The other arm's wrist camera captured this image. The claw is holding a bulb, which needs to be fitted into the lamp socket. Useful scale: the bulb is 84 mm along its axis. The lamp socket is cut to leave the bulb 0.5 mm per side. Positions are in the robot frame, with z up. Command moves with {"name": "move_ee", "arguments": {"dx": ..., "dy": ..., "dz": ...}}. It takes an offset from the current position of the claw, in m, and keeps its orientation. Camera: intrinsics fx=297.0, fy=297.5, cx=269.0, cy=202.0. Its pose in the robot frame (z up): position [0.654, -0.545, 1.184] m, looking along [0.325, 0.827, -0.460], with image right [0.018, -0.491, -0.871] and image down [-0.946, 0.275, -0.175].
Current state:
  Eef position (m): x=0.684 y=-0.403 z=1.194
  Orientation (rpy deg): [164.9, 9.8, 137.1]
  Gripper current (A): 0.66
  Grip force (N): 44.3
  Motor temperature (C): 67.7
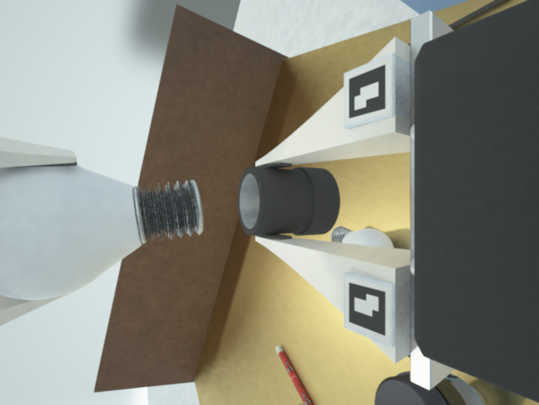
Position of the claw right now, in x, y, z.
x=0.684 y=-0.403 z=1.194

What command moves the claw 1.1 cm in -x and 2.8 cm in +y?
{"name": "move_ee", "arguments": {"dx": -0.011, "dy": 0.028, "dz": 0.000}}
